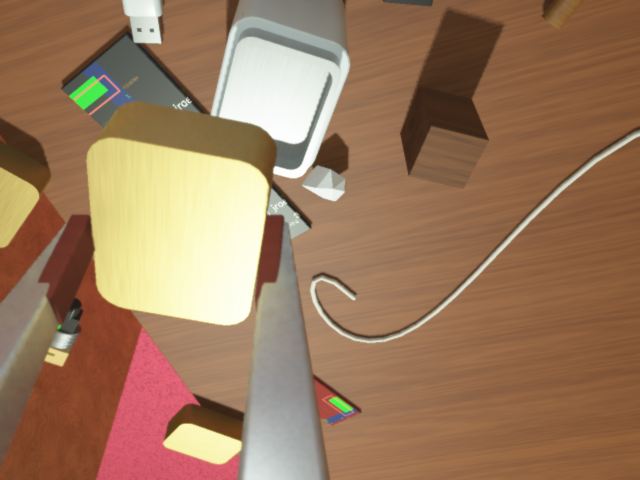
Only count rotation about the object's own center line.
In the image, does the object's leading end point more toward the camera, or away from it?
Away
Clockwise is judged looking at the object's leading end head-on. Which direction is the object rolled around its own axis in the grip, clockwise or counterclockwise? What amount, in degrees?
Counterclockwise, 11°
